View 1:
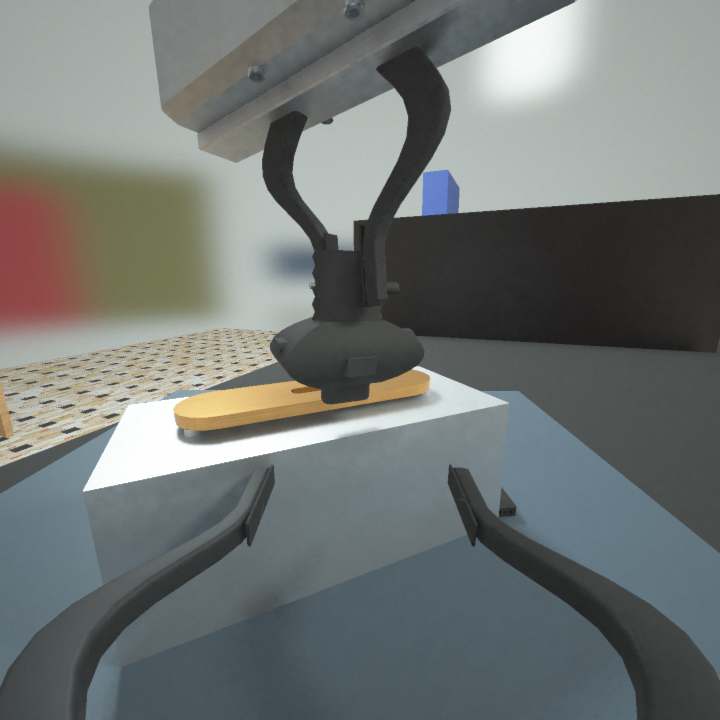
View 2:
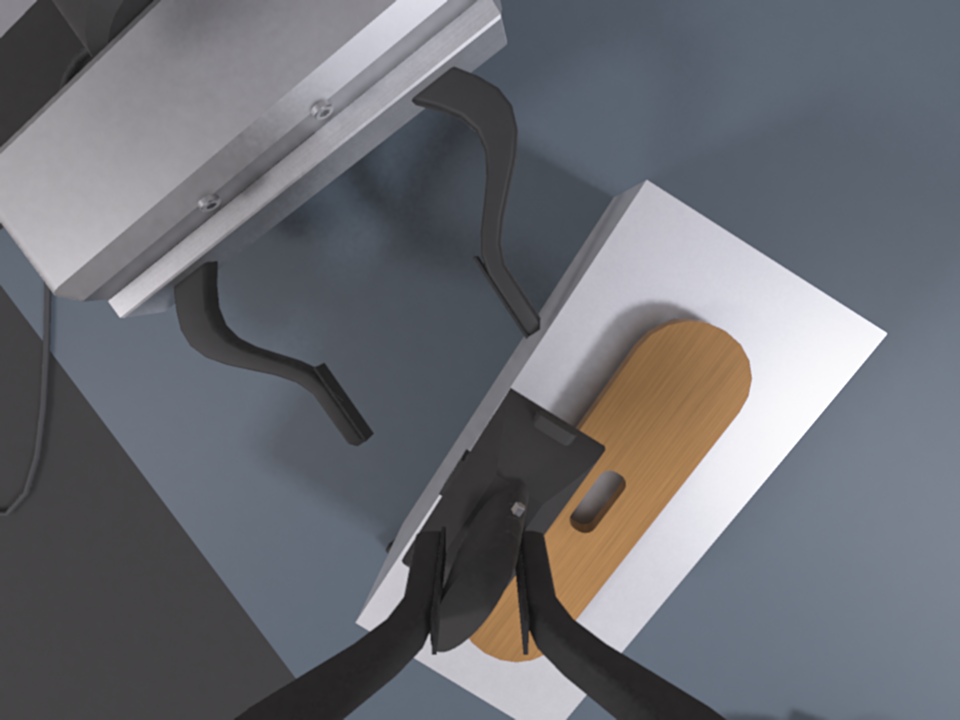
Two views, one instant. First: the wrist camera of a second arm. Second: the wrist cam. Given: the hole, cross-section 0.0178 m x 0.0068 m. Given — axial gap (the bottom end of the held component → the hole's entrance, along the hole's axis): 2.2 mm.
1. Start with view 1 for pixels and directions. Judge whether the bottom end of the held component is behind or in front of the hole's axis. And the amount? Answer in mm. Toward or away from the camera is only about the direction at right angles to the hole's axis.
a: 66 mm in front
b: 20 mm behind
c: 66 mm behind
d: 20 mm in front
d
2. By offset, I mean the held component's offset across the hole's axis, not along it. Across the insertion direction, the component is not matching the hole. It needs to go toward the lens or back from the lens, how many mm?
Back from the lens, 20 mm.
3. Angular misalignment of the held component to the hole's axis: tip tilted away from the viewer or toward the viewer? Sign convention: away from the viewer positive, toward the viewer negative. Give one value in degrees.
2
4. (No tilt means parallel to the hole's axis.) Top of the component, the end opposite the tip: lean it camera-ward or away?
Away
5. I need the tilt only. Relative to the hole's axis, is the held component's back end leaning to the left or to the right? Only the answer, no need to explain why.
right
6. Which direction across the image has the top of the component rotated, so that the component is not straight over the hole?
Right
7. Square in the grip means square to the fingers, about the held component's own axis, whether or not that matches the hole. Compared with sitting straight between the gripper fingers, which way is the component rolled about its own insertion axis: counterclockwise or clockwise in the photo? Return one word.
clockwise
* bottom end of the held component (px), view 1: (345, 399)
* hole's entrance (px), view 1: (313, 388)
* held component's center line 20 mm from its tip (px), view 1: (347, 341)
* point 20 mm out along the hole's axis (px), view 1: (311, 338)
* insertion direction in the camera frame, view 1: [0.01, 0.97, 0.23]
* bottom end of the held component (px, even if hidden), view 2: (508, 472)
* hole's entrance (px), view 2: (597, 502)
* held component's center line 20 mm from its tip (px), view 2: (496, 512)
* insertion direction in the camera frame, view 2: [0.10, -0.22, 0.97]
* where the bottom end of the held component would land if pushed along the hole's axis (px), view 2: (508, 468)
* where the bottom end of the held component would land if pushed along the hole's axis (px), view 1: (345, 405)
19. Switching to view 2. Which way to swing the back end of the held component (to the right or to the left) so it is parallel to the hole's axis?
right
